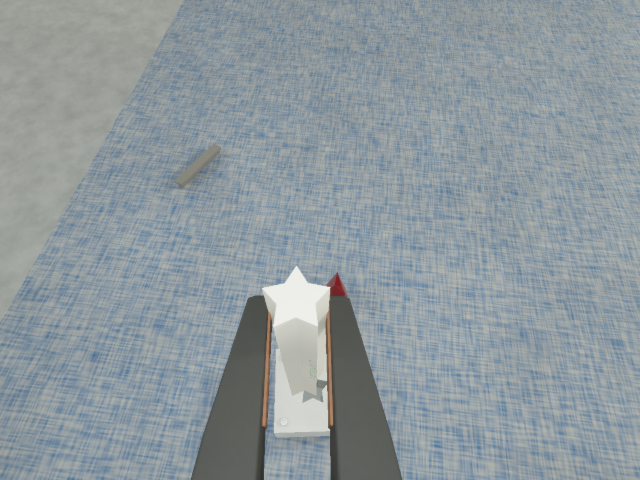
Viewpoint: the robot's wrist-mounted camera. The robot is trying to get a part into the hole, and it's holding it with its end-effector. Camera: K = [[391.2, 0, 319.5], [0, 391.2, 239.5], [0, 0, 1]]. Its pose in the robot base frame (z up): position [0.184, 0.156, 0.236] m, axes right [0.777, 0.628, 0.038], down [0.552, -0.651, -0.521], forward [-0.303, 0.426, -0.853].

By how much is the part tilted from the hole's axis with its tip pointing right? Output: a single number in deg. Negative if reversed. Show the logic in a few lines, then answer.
Tip at (304, 378)
50 mm back along its center line: (300, 345)
If it were straight, that would be at (304, 345)
The difference has a component of 4.0 px left
At about 3.04 px/mm, that's 4.0 / 3.04 = 1.3 mm
Its top leans asin(1.3 / 50) = 1° that way, so its tip points right
=> +1

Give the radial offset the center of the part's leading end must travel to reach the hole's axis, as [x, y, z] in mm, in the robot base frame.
[-1.4, 9.6, 0.0]

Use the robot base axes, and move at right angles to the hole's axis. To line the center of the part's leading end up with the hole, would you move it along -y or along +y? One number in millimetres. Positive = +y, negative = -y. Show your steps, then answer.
Move right ≈ 5.0 mm, along [0.78, 0.63, 0.00]
Move toward the bottom of the picture ≈ -8.4 mm, along [0.63, -0.78, 0.00]
y: 5.0 × 0.63 + -8.4 × -0.78 = 9.7 mm
=> +9.7

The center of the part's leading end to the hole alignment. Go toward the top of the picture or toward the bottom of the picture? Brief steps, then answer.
Tip at (304, 378), hole at (312, 387)
Gap along the axis ≈ 64.0 mm
Pushed straight in, it lands at (303, 402)
Its miss has a component of 15.2 px toward the bottom of the picture
Scale that way ≈ 1.82 px/mm
Offset = 15.2 / 1.82 = 8.4 mm
=> Up

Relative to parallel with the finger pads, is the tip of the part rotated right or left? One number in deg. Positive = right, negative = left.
+2

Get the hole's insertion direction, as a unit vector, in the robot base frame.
[0.00, 0.00, -1.00]

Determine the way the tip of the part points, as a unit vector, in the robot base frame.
[0.02, 0.02, -1.00]

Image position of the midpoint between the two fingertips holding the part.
(299, 299)

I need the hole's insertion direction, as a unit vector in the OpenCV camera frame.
[-0.04, 0.52, 0.85]

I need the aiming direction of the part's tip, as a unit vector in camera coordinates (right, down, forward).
[-0.01, 0.52, 0.85]
